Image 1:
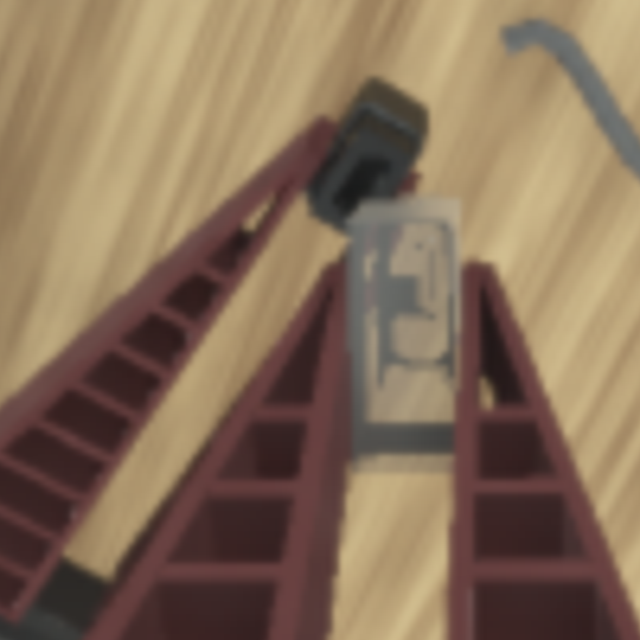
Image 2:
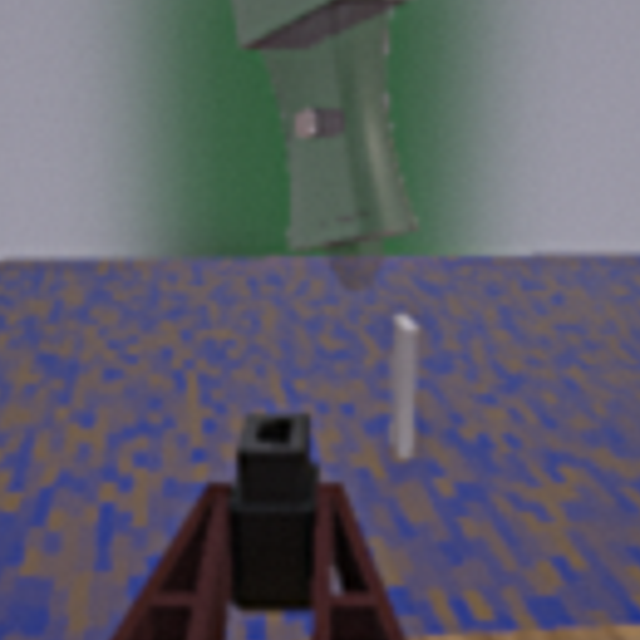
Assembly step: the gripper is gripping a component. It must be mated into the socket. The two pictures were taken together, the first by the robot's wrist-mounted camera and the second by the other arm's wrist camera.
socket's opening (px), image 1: [360, 186]
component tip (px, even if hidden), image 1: [424, 271]
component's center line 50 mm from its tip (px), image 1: [408, 335]
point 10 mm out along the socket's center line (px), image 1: [354, 209]
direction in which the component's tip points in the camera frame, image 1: [-0.02, -0.13, 0.99]
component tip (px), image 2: [356, 289]
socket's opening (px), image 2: [274, 431]
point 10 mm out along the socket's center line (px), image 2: [272, 362]
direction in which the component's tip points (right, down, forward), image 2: [0.13, 0.98, 0.16]
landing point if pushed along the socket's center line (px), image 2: [356, 428]
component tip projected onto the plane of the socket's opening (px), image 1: [430, 220]
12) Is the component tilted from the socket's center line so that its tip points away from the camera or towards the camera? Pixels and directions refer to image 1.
away
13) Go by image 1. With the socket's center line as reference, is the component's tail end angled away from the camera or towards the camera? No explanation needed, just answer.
towards
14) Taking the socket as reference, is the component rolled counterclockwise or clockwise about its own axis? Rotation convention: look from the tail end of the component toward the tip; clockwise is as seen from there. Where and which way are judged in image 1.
counterclockwise
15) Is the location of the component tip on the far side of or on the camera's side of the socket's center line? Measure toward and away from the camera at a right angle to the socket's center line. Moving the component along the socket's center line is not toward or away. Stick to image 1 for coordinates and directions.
far side
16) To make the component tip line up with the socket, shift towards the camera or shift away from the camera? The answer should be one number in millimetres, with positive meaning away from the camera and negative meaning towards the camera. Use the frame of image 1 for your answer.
-3.5
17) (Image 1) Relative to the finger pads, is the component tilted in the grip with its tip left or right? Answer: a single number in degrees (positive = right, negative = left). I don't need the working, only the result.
-1
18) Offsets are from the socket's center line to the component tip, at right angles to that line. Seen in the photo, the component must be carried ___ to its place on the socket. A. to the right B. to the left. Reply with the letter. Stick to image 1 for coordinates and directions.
B
